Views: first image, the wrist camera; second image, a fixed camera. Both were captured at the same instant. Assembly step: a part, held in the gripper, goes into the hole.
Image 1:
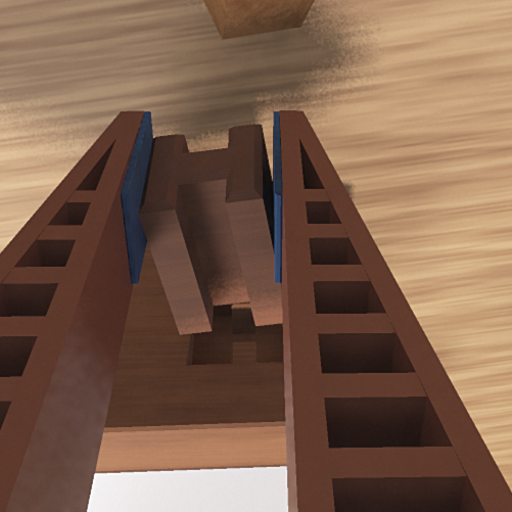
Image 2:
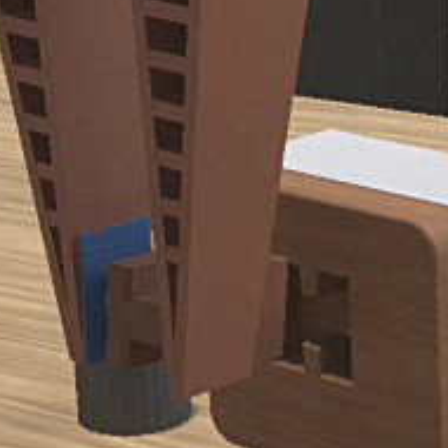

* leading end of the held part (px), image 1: [236, 291]
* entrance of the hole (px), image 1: [243, 322]
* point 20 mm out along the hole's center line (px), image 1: [241, 247]
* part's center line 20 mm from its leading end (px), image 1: [215, 214]
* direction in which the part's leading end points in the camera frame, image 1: [0.14, 0.79, 0.60]
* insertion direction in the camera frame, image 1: [-0.01, 0.86, 0.50]
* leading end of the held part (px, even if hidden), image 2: [248, 296]
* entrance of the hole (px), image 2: [309, 321]
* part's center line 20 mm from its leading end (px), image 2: [184, 313]
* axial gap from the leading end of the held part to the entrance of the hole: 17.4 mm
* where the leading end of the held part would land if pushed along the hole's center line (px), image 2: [311, 275]
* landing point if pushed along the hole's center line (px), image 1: [238, 357]

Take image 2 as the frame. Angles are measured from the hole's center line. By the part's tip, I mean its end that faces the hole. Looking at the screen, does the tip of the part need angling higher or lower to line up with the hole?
Higher

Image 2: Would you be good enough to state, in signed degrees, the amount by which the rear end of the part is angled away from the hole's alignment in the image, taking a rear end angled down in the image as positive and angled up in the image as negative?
-2°

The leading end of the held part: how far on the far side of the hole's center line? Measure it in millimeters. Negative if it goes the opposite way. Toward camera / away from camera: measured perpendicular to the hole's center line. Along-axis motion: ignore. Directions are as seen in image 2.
-5.2

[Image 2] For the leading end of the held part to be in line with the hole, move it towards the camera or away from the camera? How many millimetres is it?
5.2 mm away

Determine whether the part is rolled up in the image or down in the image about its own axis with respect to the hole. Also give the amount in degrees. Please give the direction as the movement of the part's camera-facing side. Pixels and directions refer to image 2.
2 degrees down

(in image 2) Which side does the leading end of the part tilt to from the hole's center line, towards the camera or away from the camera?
away
